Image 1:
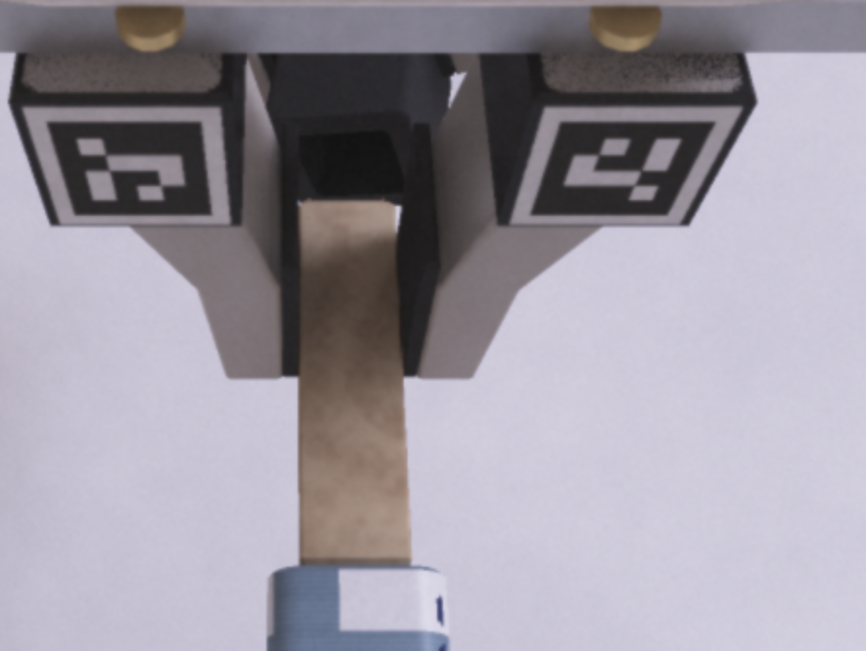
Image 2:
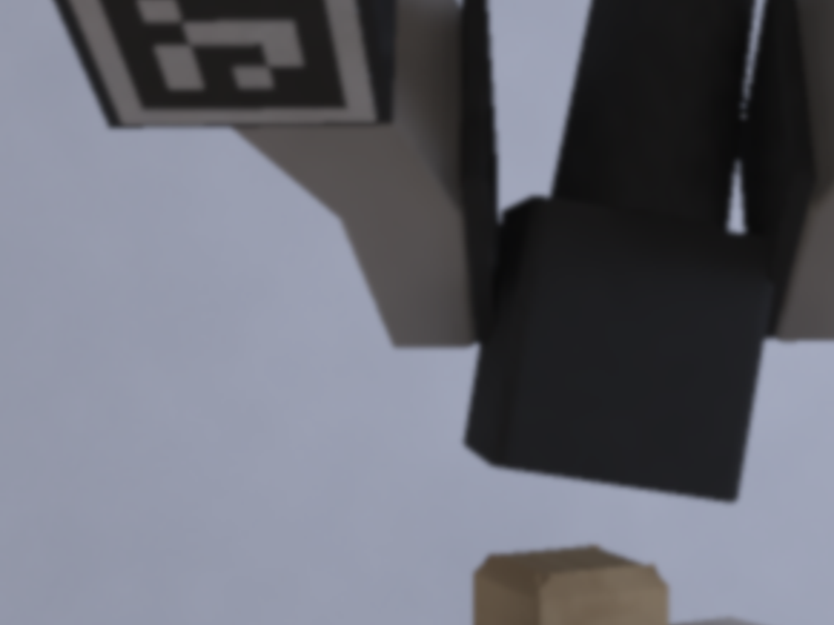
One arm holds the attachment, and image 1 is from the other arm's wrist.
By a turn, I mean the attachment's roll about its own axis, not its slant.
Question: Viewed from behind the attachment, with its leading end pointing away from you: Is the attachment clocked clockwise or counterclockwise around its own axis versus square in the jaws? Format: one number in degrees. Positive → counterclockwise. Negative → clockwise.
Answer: +9

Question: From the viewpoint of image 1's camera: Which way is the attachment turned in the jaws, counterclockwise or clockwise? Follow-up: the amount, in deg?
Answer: 9 deg clockwise
